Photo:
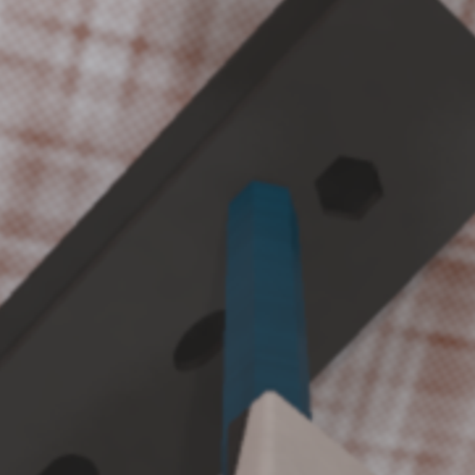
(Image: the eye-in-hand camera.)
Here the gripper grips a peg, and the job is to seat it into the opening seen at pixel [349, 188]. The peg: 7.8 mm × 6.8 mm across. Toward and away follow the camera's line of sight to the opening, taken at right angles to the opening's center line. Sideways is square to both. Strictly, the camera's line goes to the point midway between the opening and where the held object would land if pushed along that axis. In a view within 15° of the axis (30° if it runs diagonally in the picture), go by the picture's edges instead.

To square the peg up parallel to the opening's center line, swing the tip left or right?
left
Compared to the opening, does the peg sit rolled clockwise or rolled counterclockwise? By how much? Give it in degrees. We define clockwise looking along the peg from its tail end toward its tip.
0°
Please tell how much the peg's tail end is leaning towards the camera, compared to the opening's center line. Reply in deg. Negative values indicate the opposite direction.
-2
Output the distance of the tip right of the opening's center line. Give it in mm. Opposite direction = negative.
-9
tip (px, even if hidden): (263, 209)
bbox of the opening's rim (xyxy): [315, 156, 382, 220]
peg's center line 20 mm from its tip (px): (265, 293)
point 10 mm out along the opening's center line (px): (367, 217)
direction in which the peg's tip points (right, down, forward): [-0.05, -0.45, 0.89]
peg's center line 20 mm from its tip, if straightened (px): (291, 275)
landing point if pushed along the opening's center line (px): (260, 204)
